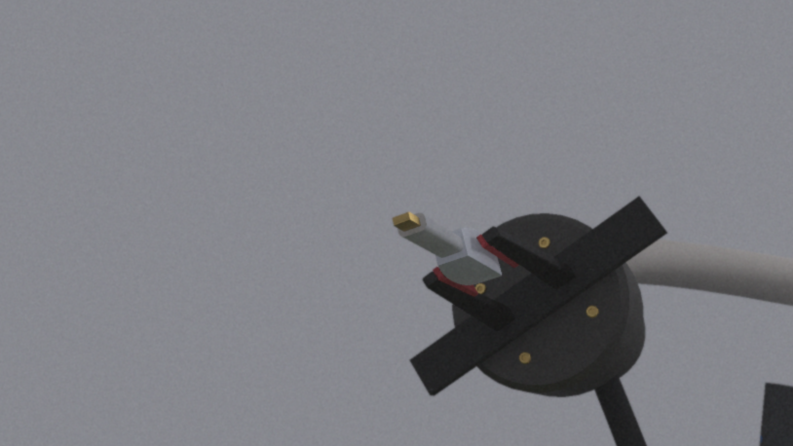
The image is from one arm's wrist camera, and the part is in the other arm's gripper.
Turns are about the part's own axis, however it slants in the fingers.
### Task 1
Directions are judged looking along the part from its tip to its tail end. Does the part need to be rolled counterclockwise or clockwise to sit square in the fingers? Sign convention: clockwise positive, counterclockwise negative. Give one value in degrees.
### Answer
-18
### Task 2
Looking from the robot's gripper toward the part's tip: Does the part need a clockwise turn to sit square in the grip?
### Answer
Yes
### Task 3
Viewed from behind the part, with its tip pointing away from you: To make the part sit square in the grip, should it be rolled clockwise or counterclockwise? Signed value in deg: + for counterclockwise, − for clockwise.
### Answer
-18
